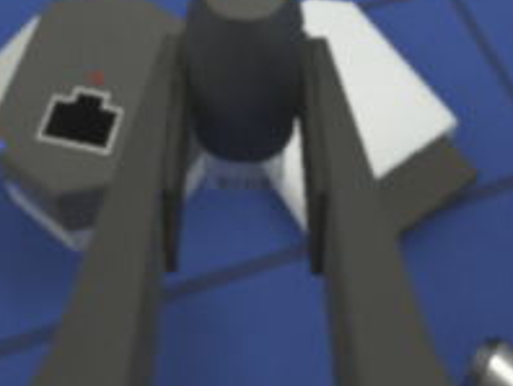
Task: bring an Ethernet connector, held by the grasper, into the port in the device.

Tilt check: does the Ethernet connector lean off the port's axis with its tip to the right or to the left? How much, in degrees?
Left, 1.1°
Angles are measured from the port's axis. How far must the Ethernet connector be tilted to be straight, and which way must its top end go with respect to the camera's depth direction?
2.2 degrees, top end toward the camera
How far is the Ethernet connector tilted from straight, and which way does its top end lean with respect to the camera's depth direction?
2.2 degrees, top end away from the camera
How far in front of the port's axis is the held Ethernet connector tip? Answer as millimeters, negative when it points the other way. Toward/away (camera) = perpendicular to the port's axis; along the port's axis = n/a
+17
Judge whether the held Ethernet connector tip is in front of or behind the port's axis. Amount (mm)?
In front, 17 mm
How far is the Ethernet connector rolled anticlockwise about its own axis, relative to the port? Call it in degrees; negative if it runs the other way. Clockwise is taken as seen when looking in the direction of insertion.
+11.1
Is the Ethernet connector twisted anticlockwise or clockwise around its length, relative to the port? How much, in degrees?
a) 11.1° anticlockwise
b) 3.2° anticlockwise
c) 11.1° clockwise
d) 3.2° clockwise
a
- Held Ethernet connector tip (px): (244, 169)
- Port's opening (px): (80, 123)
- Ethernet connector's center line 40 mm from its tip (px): (245, 11)
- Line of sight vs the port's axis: 28.9°
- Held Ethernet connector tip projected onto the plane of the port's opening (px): (244, 184)
